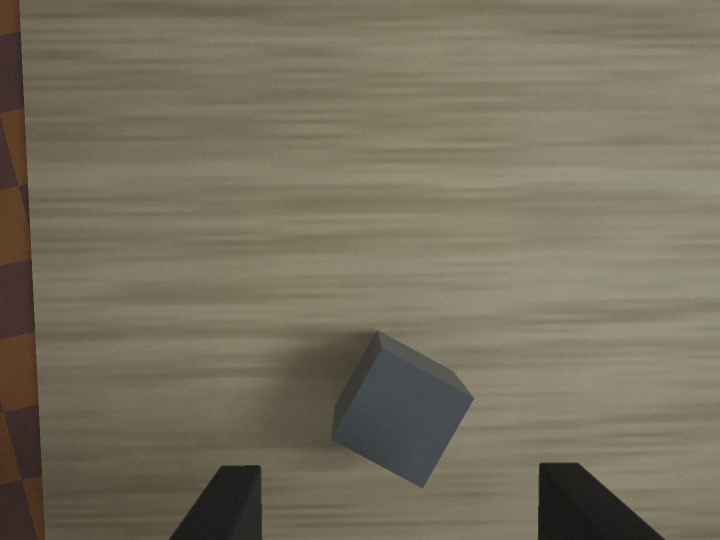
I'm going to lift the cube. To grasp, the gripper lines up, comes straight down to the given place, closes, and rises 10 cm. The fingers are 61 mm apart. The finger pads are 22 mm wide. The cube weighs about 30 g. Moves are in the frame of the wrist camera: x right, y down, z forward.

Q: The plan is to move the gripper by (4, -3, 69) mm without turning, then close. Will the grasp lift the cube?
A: Yes

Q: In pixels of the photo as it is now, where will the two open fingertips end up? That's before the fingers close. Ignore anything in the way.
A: (310, 412) and (481, 410)

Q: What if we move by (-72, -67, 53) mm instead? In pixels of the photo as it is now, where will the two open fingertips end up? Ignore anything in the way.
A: (71, 228) and (260, 228)

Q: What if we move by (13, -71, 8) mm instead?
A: (324, 197) and (582, 196)
